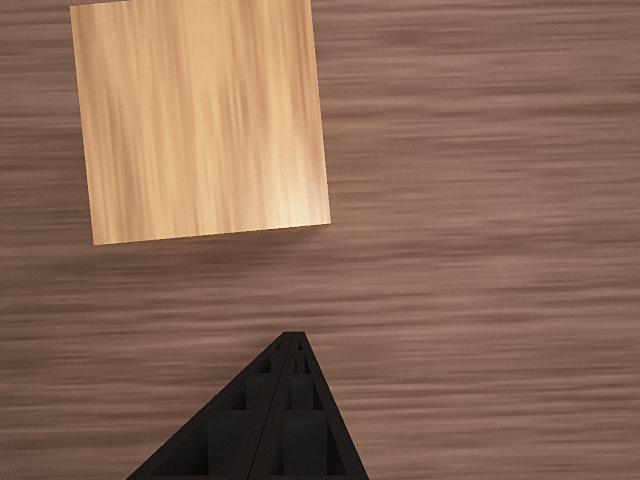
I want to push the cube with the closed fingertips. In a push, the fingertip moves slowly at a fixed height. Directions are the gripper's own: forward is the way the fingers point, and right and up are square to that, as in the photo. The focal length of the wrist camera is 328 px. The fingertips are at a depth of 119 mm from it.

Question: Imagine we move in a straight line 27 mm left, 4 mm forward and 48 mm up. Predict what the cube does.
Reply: It slides, and turns clockwise by about 10° (seen from above).

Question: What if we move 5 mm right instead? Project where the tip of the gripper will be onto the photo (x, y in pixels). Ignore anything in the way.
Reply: [309, 348]

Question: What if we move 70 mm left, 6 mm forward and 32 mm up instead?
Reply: [107, 259]
